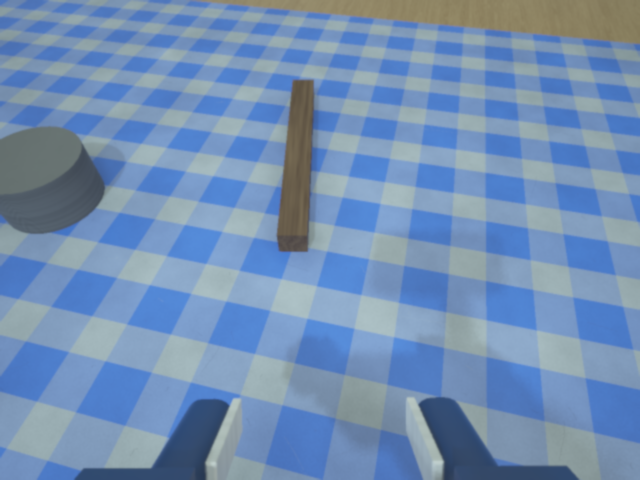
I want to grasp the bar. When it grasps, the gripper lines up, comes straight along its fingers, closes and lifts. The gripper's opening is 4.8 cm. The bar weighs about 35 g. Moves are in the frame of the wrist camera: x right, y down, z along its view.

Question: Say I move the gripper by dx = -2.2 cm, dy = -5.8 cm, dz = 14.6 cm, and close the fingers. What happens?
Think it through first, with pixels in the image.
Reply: Open fingertips: [249, 229] and [324, 228]
Their height above the table: 1.5 cm
Way in: clear.
The fingers overlap it by 0.6 cm from their tips.
Width at the pads: 1.9 cm
Once gripped, the pads press on it head-on.
Weight: about 35 g
Center of mass: [299, 152]
The pads can hold that.
Answer: It's held firmly, and lifts cleanly.
